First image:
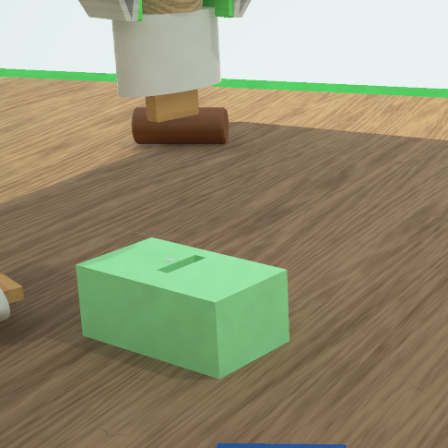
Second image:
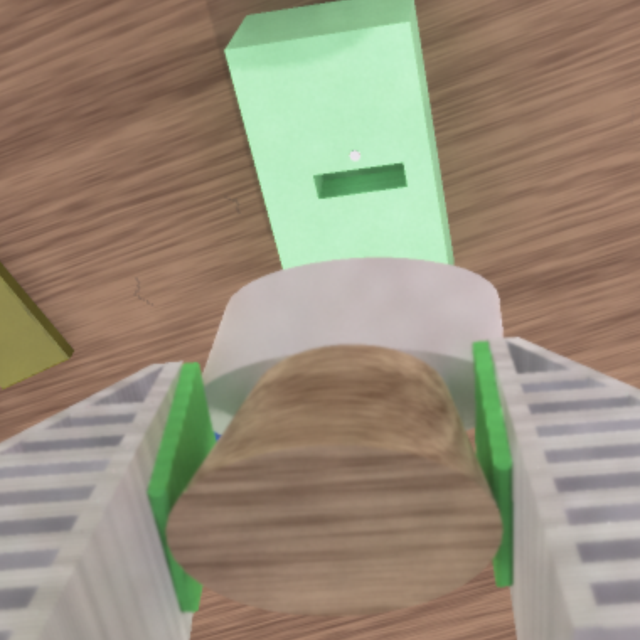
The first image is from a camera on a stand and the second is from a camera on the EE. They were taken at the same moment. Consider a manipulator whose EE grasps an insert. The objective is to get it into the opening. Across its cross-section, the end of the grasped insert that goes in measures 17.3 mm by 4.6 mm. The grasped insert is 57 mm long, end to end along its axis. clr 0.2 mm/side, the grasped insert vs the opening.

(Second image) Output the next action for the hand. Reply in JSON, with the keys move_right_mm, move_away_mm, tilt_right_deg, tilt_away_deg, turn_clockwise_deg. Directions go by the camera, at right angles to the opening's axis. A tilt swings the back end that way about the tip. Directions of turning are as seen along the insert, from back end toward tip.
{"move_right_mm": -3.2, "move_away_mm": 5.0, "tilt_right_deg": 0, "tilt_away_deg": 0, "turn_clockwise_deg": -5}
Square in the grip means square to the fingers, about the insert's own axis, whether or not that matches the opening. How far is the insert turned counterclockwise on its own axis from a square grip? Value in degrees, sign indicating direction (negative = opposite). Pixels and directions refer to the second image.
+1
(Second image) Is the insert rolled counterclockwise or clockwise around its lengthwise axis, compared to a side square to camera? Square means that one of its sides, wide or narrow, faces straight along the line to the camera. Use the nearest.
Counterclockwise
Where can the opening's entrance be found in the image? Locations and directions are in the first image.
(181, 263)
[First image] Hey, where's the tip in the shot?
(173, 117)
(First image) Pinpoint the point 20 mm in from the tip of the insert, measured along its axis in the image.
(169, 53)
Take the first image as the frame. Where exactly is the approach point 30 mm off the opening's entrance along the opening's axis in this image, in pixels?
(175, 174)
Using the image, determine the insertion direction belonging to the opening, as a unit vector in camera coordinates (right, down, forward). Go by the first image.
[0.00, 0.95, 0.32]
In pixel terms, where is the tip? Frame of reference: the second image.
(365, 275)
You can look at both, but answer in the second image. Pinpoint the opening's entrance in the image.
(360, 181)
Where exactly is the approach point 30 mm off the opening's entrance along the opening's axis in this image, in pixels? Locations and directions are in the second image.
(349, 250)
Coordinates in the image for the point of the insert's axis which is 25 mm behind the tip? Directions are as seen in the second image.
(354, 365)
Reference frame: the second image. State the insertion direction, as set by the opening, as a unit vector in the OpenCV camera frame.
[0.00, -0.57, 0.82]
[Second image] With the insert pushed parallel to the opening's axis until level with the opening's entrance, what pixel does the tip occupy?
(380, 159)
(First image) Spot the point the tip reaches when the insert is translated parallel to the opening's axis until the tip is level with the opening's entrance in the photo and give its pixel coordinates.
(183, 257)
